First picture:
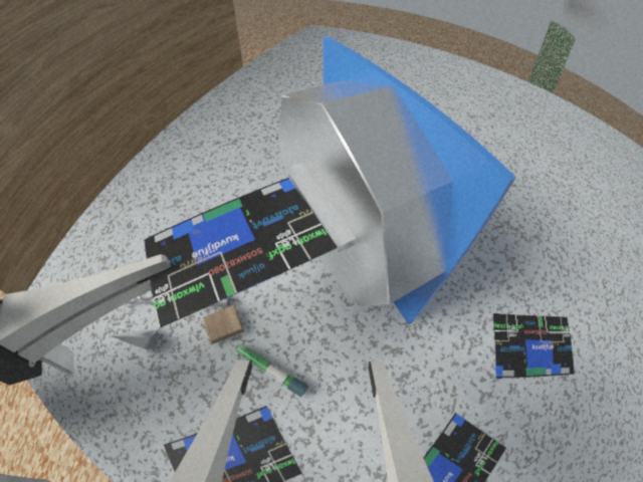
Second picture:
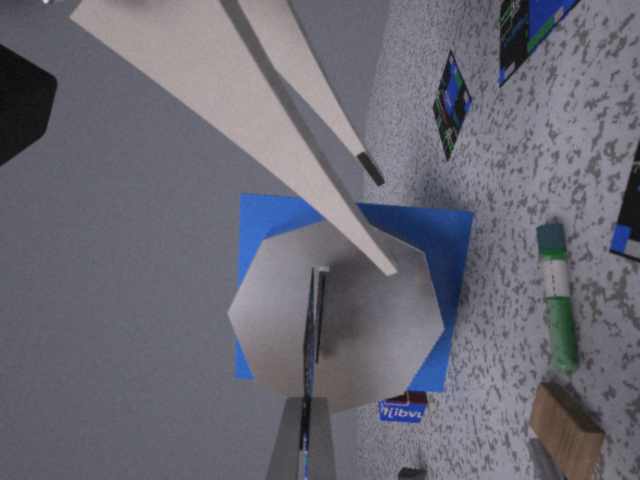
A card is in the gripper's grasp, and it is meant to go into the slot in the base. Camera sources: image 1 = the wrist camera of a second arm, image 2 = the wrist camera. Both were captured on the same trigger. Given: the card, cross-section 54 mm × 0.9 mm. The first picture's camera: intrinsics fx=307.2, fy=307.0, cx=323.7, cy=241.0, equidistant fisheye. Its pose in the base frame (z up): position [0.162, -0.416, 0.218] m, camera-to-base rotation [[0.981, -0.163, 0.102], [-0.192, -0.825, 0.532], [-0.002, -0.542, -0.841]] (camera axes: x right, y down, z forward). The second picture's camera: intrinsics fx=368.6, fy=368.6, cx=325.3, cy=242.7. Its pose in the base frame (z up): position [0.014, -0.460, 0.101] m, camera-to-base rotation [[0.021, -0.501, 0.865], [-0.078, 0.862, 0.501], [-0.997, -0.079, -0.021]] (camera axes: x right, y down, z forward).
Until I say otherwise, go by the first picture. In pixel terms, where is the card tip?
[310, 208]

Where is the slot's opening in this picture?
[309, 206]

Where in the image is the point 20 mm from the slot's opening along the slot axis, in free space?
[273, 221]

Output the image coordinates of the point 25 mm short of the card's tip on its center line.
[263, 228]

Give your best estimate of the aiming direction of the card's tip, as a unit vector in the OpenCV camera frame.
[0.88, -0.40, 0.25]

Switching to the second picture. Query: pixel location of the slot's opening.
[320, 320]

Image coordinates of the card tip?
[313, 313]

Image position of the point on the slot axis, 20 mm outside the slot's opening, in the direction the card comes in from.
[319, 337]

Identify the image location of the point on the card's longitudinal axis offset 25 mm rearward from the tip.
[311, 334]

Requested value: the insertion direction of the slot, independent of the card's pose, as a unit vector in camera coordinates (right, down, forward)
[0.00, -0.23, 0.97]

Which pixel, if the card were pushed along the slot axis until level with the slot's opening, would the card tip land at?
[313, 312]

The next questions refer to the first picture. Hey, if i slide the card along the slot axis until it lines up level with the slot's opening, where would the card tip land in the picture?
[313, 207]

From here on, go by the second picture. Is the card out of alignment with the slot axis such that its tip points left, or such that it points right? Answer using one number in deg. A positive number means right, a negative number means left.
0

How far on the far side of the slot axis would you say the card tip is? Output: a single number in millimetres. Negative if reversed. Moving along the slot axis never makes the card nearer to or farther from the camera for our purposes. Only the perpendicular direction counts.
-5

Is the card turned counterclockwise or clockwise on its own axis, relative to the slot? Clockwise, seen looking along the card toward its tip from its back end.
Counterclockwise
